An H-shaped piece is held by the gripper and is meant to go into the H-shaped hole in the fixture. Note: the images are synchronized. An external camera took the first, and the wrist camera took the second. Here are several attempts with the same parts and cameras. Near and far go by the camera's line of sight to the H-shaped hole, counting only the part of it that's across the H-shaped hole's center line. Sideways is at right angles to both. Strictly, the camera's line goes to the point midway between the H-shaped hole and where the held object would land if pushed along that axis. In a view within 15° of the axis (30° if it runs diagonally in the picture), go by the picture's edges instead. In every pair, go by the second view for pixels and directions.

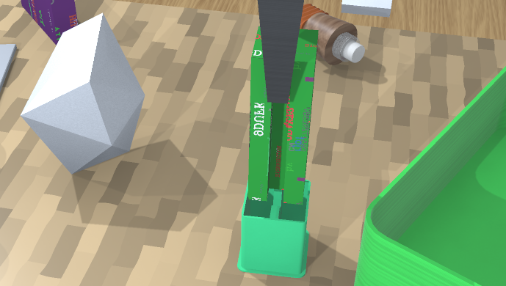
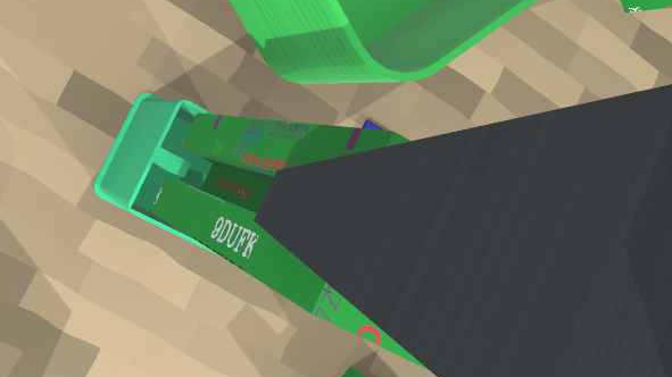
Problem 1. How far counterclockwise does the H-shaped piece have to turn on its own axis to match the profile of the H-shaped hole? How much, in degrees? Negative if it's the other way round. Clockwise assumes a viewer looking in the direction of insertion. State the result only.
0
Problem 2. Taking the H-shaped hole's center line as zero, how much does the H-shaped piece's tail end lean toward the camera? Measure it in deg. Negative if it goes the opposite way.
0
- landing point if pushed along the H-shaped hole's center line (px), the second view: (206, 180)
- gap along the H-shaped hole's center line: 0.011 m

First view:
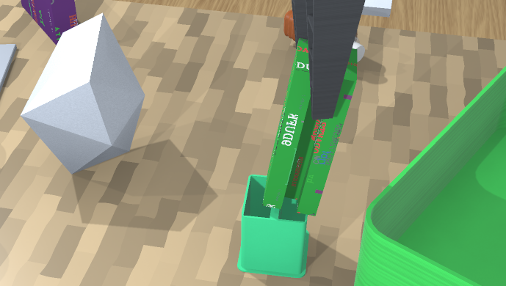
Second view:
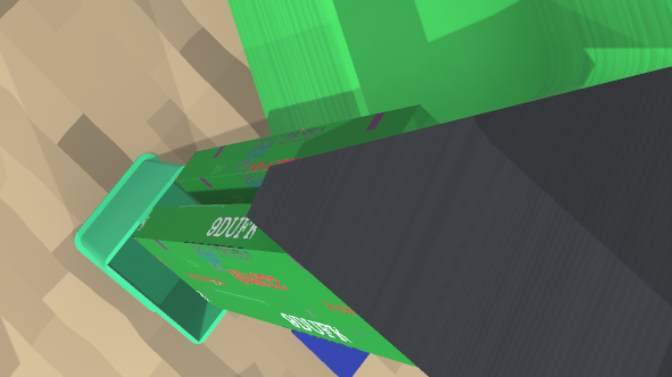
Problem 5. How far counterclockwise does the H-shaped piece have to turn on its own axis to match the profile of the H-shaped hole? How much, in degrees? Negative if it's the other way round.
0
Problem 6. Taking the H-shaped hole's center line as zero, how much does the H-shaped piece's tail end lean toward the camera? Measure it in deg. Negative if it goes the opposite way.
-1
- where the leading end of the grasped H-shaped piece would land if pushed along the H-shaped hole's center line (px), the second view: (202, 226)
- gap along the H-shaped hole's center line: 0.002 m

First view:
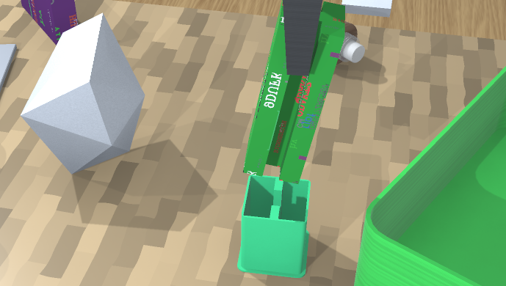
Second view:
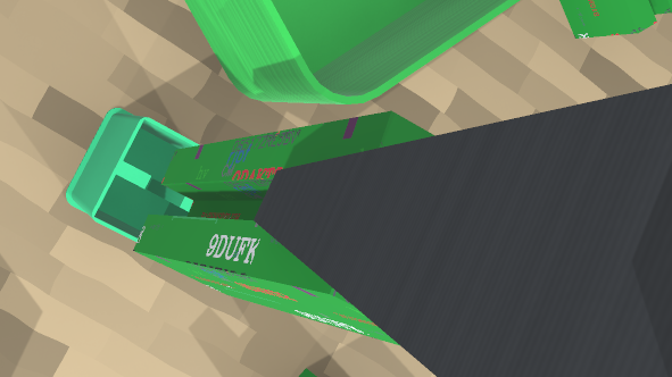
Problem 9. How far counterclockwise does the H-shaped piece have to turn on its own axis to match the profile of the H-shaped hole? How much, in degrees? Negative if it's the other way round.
-1
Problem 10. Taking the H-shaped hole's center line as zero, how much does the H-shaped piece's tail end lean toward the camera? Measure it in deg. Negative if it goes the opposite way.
0
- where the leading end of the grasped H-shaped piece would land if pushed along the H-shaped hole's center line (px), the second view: (169, 204)
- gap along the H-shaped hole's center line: 0.031 m
